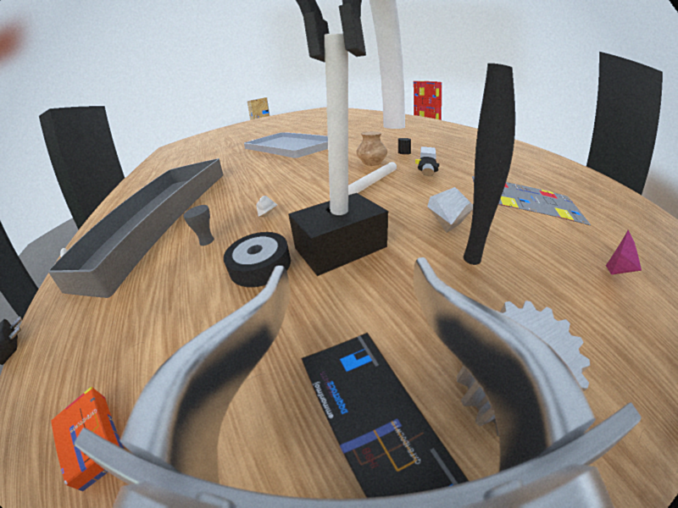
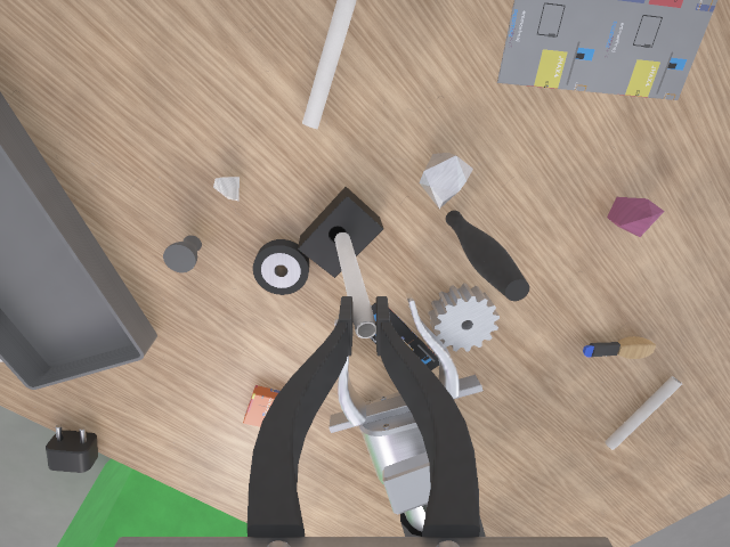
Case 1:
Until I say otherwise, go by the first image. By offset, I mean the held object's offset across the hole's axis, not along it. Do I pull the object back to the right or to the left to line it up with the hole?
left

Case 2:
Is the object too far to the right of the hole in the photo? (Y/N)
Y

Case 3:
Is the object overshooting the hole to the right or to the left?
right

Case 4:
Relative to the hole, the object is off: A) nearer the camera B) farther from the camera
A

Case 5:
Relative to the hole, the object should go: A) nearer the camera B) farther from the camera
B

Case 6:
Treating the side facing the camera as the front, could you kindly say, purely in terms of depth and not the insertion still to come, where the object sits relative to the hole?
In front of it

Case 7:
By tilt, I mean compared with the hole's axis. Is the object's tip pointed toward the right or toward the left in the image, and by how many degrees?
Toward the left, 3°

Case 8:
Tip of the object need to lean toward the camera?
Yes

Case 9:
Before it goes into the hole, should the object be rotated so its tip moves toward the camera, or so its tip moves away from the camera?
It should be rotated so its tip moves toward the camera.
